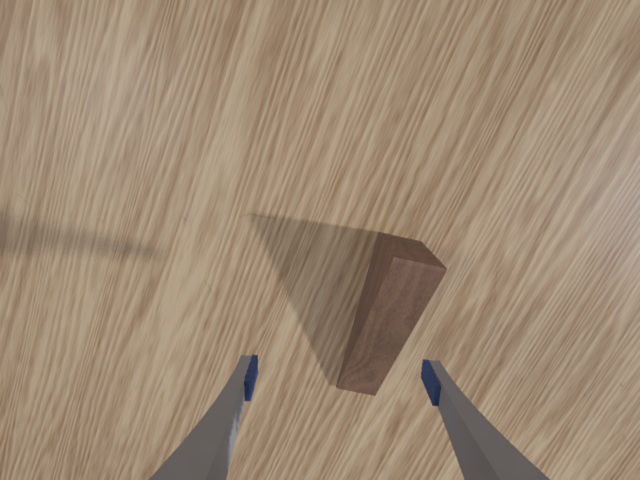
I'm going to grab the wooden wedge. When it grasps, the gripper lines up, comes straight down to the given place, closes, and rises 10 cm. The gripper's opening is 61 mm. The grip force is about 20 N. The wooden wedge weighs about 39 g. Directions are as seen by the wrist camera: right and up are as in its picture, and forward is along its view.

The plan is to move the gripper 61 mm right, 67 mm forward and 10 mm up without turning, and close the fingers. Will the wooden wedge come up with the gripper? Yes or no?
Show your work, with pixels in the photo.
Open fingertips: (389, 305) and (500, 308)
Their height above the table: 16 mm
Way in: a finger hits the wooden wedge at (394, 313).
Answer: No

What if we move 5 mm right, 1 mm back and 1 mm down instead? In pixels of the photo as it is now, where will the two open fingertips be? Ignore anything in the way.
(272, 366) and (435, 371)

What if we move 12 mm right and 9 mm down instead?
(289, 388) and (452, 392)

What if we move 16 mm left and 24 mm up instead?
(216, 297) and (379, 302)

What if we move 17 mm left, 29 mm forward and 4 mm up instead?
(230, 333) and (366, 336)

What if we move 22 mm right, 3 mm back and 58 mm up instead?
(318, 206) and (483, 211)

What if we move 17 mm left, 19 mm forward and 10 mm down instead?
(225, 372) and (369, 376)
